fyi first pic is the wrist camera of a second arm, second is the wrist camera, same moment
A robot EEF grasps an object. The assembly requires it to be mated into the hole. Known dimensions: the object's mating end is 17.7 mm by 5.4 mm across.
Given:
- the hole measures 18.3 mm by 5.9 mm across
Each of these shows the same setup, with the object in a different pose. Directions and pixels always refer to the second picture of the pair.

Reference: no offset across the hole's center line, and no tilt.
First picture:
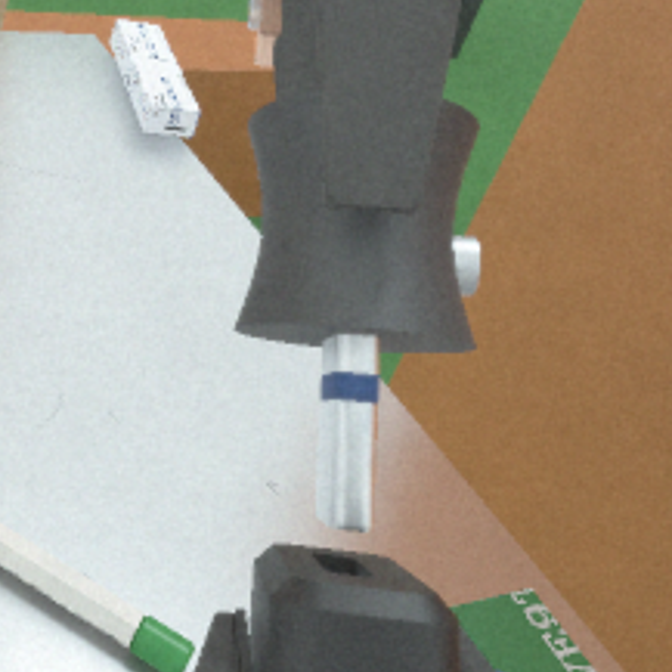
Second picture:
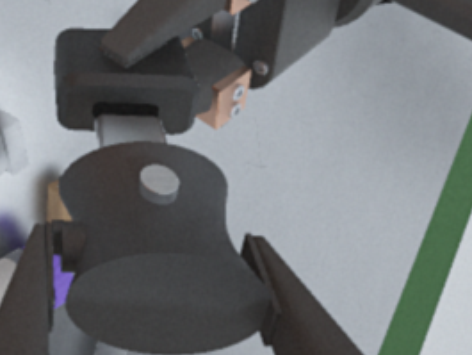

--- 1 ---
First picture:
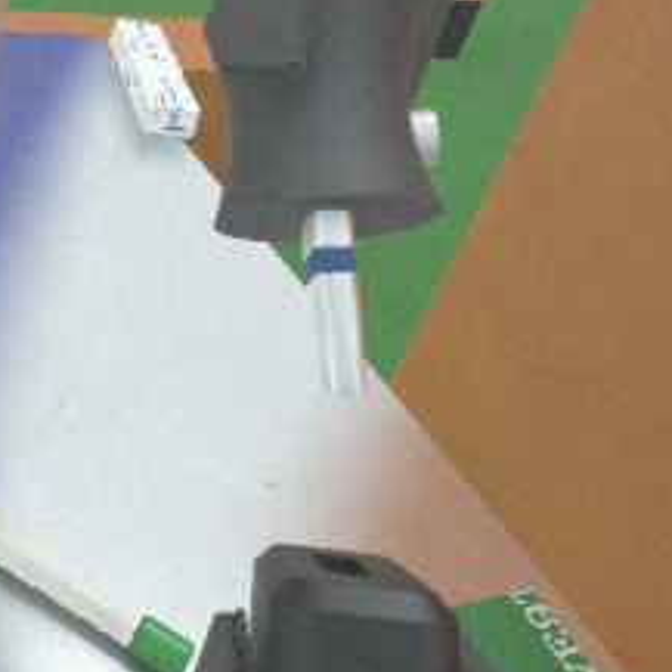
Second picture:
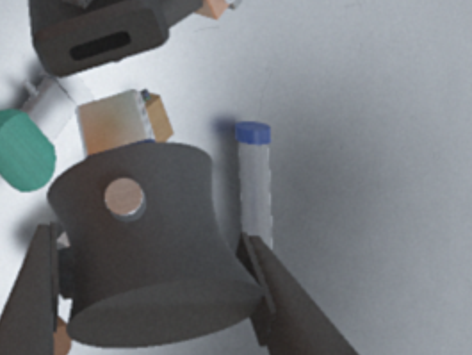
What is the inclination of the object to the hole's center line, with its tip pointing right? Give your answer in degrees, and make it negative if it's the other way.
-2
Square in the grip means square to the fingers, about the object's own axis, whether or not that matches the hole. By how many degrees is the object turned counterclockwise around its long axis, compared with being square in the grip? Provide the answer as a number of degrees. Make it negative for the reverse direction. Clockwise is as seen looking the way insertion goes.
22
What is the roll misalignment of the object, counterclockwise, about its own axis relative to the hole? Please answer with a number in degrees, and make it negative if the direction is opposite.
-1
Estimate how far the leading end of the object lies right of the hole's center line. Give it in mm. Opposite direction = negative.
-1.4
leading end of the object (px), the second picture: (107, 102)
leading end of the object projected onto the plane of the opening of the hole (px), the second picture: (95, 49)

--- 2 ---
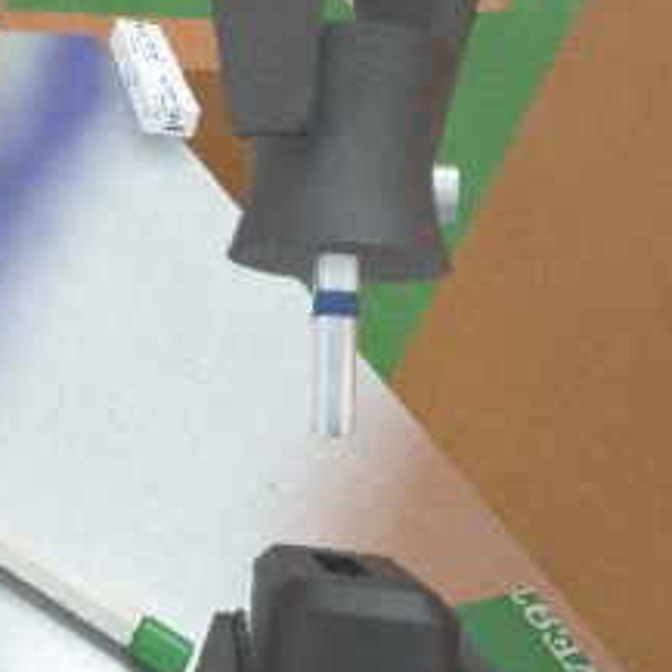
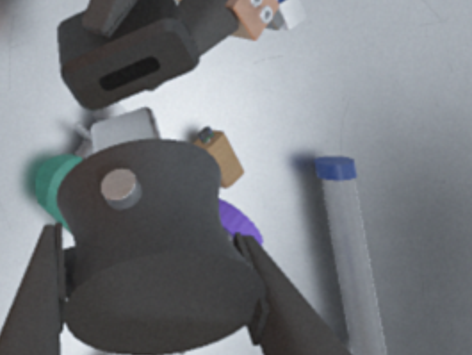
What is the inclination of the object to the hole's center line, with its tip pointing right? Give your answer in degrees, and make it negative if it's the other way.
0
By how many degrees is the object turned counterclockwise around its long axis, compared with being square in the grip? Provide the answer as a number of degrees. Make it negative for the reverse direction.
28
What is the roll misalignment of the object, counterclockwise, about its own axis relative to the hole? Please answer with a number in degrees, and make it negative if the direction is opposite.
-4
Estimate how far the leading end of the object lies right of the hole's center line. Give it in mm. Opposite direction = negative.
-4.7
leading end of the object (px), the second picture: (122, 121)
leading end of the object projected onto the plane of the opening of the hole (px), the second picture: (114, 85)

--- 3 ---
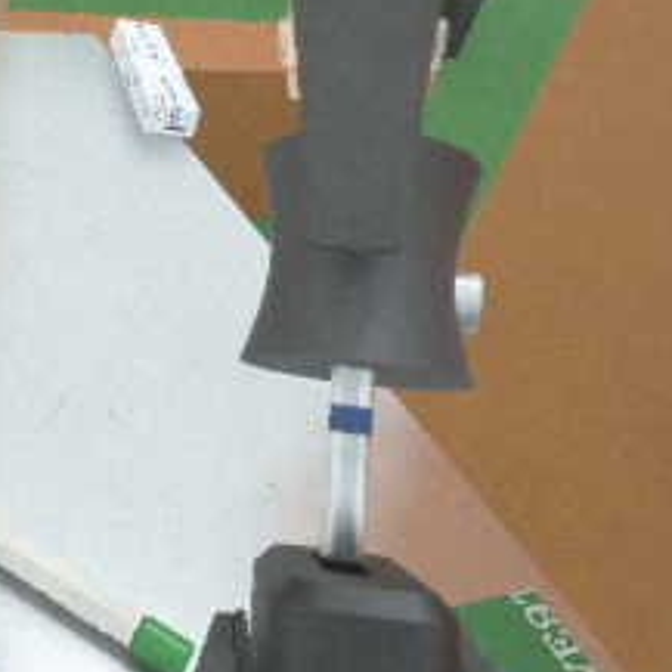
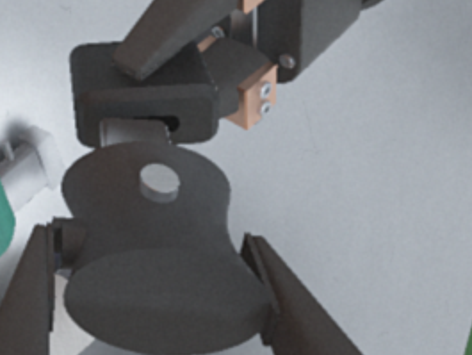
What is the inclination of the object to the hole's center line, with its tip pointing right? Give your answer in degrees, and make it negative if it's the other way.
1
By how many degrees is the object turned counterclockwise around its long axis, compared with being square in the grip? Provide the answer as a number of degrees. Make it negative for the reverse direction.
0
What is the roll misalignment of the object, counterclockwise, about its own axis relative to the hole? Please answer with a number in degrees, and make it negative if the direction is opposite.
-7
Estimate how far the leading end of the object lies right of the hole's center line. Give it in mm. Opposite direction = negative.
-3.3
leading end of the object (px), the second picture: (132, 126)
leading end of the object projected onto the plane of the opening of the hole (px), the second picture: (131, 124)
